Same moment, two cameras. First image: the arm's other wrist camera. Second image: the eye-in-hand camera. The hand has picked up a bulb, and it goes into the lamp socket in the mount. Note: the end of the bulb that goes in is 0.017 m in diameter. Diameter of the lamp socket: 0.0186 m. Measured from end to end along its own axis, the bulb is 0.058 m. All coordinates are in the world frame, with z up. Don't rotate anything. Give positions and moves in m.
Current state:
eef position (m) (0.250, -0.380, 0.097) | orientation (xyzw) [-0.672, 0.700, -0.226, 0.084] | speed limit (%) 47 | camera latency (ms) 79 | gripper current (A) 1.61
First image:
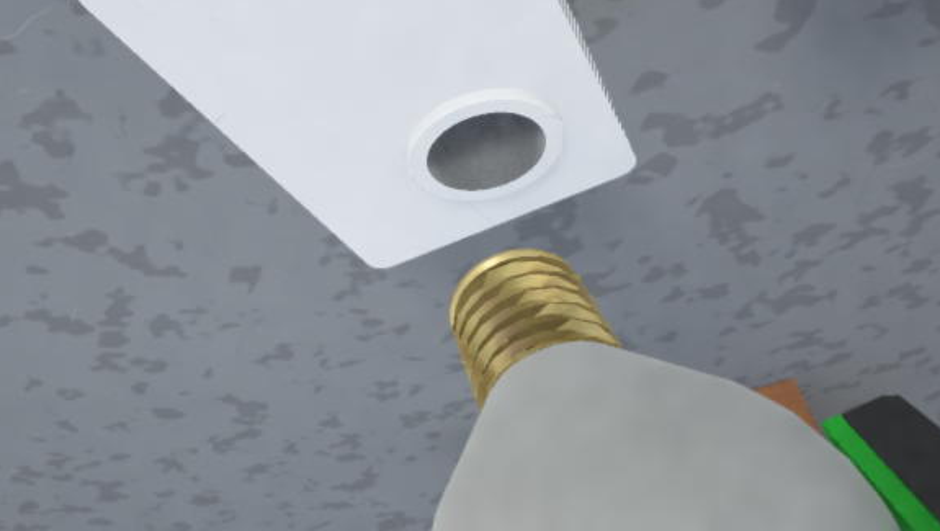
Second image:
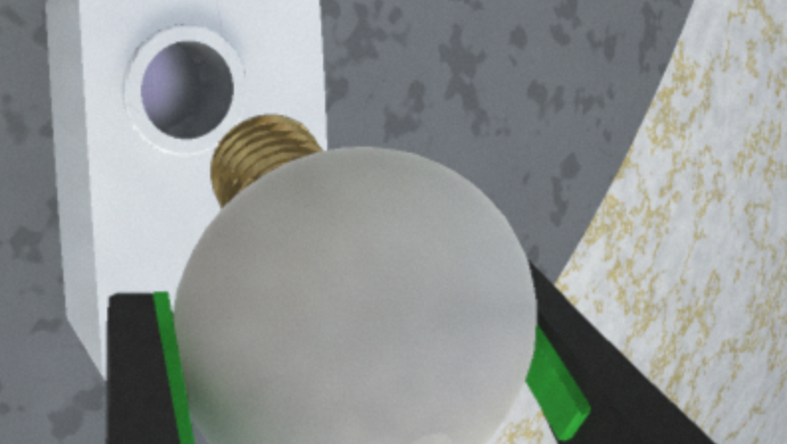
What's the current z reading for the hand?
0.097 m
